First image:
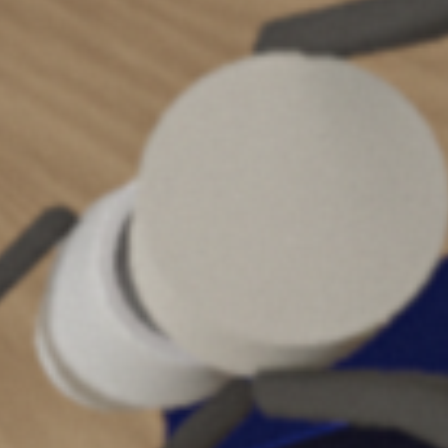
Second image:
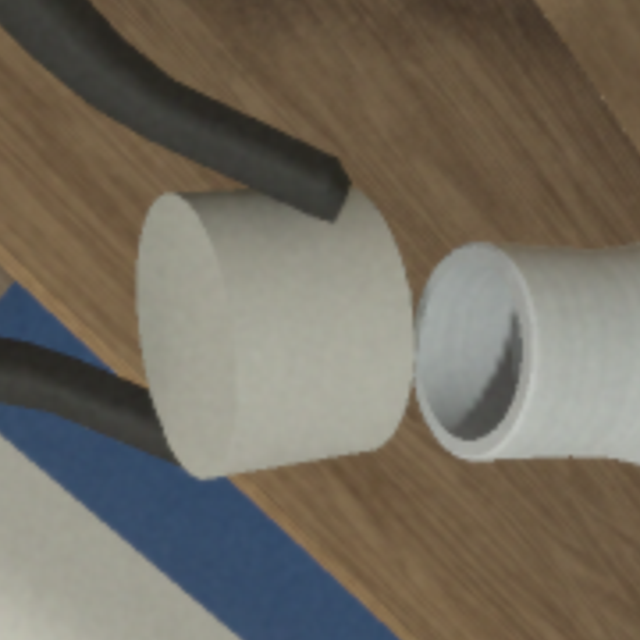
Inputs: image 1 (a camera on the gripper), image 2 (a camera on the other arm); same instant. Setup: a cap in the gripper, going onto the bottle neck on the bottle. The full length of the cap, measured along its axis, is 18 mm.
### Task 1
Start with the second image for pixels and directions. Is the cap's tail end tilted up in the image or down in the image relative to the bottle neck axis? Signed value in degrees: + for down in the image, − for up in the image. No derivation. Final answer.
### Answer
7

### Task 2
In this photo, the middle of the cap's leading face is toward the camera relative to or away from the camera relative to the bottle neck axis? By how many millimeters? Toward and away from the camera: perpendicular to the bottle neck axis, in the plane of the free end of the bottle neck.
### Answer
Away, 3.9 mm

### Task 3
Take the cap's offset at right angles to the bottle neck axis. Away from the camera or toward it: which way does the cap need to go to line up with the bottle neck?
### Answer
toward

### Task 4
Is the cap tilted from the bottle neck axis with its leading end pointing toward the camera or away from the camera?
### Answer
Toward

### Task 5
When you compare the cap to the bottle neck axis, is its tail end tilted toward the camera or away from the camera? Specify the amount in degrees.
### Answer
Away, 3°
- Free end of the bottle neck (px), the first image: (199, 260)
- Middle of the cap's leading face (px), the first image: (265, 246)
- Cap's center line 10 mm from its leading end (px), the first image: (279, 219)
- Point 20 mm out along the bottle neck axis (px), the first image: (226, 237)
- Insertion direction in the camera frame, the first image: [0.07, 0.05, 1.00]
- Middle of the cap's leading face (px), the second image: (349, 319)
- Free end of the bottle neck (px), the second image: (467, 351)
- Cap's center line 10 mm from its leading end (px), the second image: (258, 329)
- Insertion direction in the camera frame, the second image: [0.85, -0.04, 0.52]
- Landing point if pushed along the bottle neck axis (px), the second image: (447, 321)
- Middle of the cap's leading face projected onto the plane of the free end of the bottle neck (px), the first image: (246, 259)

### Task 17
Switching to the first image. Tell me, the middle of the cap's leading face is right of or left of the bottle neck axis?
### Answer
Right

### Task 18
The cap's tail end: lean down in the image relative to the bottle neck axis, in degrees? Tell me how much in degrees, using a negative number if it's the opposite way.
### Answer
-7
